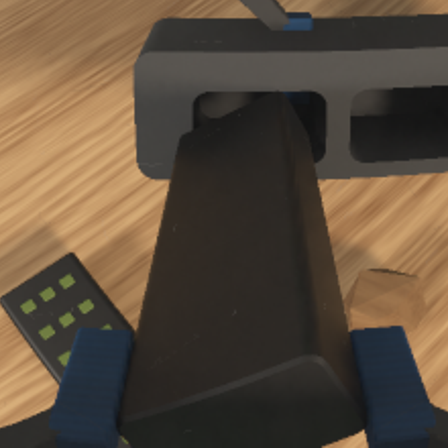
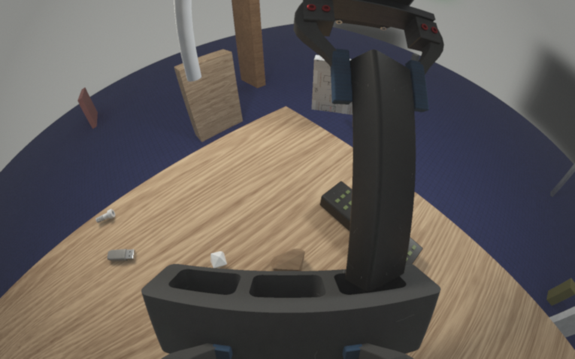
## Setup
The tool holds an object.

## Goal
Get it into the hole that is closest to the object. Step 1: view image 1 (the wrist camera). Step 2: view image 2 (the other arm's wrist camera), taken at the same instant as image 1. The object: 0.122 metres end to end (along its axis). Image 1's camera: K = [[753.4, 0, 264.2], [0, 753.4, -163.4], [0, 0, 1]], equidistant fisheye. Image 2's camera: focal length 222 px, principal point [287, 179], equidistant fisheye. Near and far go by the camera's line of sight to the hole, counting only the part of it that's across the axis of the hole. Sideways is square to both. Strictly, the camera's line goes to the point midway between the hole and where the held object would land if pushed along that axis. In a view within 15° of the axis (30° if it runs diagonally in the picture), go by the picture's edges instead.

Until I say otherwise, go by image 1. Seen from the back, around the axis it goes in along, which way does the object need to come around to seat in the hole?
Clockwise

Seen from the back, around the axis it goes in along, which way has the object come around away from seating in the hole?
Counterclockwise

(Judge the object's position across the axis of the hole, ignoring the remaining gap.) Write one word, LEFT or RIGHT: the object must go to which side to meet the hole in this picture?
RIGHT

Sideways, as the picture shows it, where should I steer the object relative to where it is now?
Further right

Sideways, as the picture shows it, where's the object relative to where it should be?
Too far left

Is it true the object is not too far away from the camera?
No

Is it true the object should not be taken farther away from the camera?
Yes

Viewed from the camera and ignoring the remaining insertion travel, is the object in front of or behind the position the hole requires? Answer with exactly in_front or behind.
behind

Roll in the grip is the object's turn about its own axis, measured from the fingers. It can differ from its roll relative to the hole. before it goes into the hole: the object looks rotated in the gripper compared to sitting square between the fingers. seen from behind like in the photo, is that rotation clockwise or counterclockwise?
counterclockwise

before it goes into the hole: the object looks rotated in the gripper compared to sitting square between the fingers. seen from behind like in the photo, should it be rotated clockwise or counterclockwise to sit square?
clockwise
